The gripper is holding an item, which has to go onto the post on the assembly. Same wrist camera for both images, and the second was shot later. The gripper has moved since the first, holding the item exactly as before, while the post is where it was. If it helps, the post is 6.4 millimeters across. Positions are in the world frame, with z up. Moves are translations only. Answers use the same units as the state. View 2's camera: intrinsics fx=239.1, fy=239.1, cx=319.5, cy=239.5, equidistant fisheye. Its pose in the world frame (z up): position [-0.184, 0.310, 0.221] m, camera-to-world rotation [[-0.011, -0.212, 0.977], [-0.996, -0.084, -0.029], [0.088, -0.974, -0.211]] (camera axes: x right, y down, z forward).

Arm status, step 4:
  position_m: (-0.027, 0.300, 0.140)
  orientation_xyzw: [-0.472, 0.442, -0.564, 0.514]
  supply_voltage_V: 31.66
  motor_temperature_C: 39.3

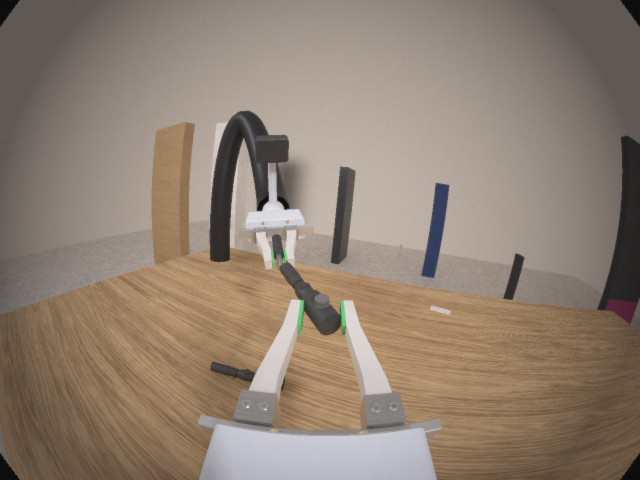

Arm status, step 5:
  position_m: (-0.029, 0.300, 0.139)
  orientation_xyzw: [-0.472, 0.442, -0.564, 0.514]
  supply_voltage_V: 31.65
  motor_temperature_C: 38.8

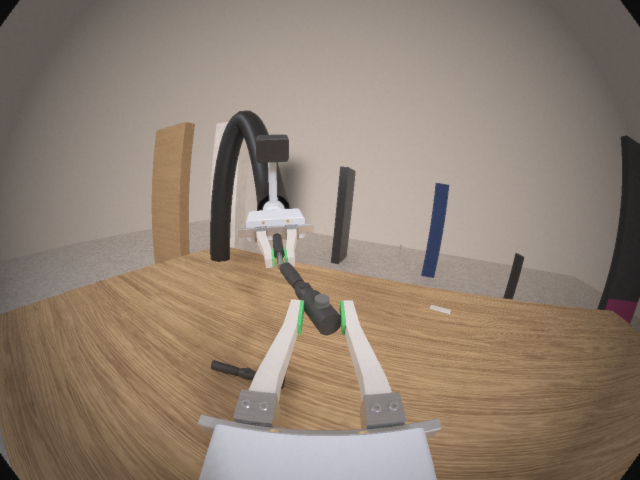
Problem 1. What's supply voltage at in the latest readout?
31.65 V
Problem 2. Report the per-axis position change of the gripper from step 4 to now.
(-0.002, 0.000, -0.001)
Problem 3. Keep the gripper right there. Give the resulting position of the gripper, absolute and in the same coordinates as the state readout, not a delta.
(-0.029, 0.300, 0.139)
